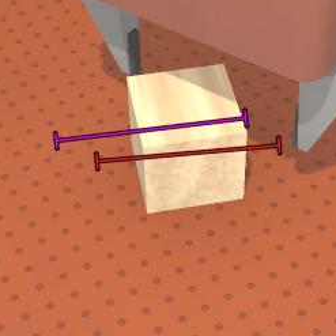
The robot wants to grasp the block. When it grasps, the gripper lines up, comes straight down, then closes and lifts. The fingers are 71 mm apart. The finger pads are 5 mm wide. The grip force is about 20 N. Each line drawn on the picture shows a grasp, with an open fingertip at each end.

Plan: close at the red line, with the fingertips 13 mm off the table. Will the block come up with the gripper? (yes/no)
yes
